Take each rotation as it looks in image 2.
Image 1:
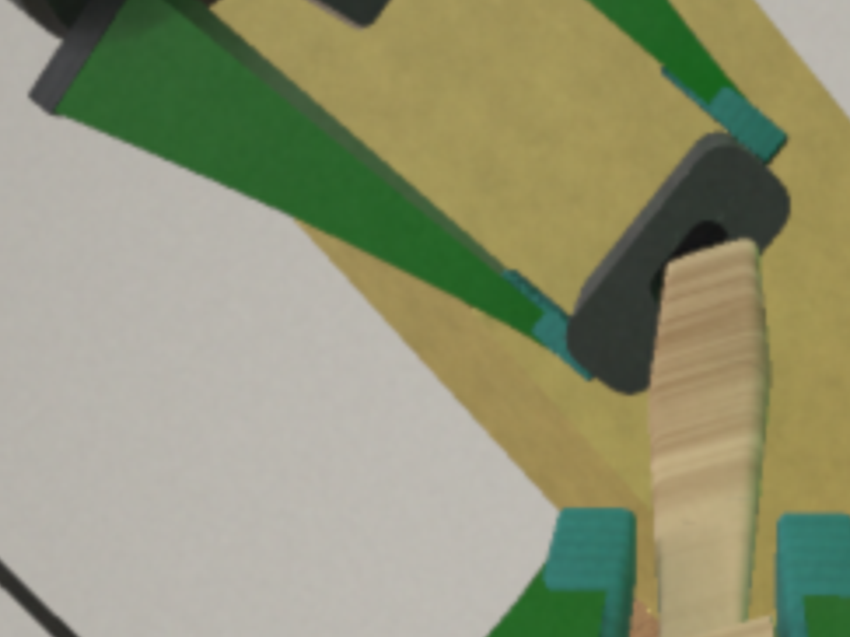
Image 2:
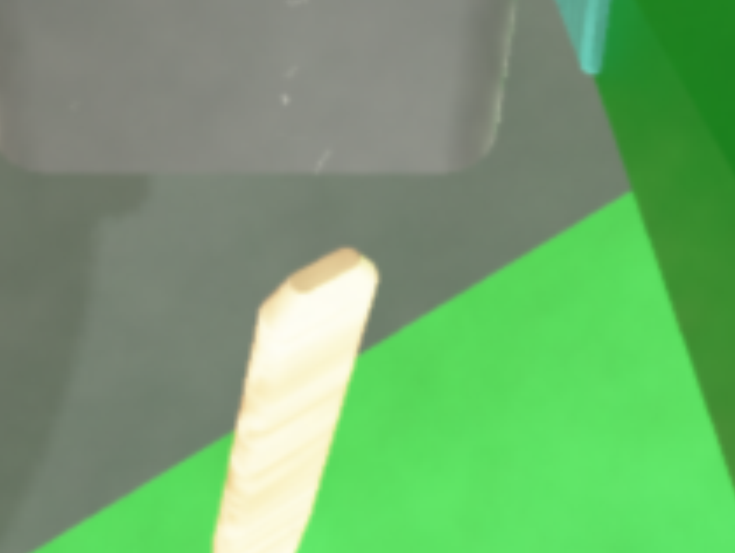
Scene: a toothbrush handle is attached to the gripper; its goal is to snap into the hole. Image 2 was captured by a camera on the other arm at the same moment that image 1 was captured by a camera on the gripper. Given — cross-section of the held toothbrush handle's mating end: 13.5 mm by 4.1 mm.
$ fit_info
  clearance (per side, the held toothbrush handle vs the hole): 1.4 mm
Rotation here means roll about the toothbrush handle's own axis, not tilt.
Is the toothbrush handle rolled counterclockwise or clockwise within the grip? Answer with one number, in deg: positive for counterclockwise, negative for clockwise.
-19
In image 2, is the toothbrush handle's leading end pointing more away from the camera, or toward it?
Toward
